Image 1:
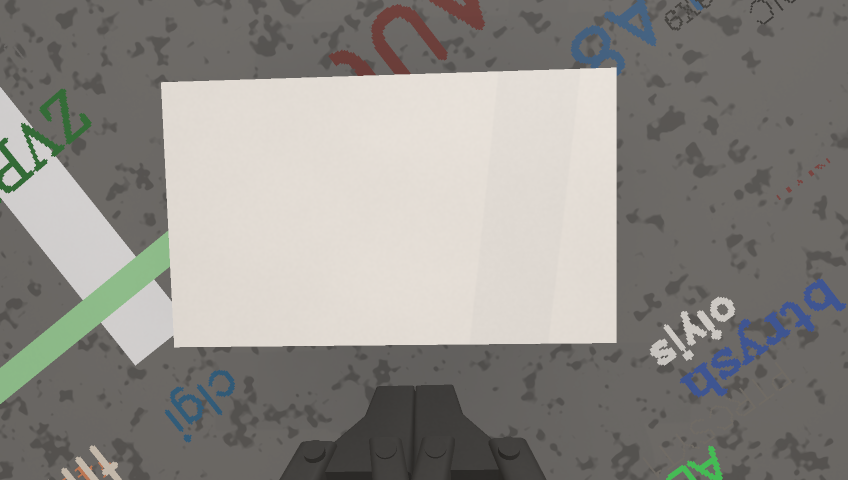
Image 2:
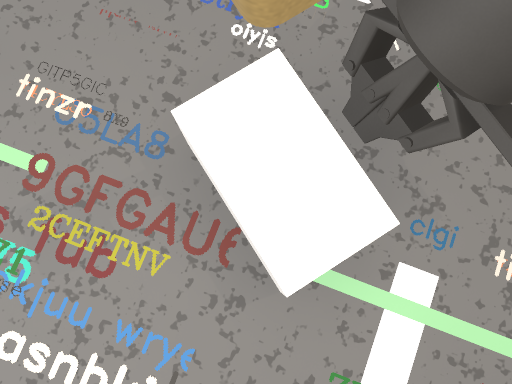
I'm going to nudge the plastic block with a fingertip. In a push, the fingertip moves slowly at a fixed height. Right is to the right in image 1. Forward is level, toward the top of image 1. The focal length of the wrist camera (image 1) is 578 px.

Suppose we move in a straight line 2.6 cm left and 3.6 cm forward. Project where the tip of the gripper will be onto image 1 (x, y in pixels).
[308, 265]

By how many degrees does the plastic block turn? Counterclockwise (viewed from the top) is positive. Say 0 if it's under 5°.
-23

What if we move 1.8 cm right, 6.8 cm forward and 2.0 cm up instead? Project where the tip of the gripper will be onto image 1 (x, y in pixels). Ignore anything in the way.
[502, 120]

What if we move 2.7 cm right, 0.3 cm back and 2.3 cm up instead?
[542, 466]

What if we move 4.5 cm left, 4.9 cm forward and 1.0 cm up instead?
[215, 213]

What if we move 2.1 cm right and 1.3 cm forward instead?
[502, 358]

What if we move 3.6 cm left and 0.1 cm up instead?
[273, 409]
